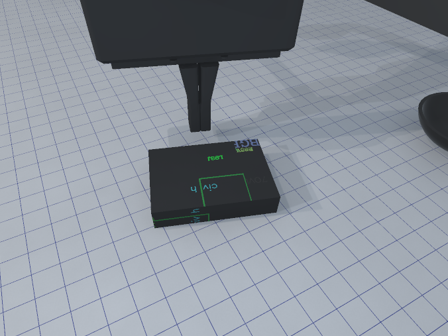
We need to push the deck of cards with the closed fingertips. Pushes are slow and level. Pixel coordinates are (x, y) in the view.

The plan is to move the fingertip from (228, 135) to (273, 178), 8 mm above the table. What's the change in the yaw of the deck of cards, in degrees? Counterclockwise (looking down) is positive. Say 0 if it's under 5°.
-40
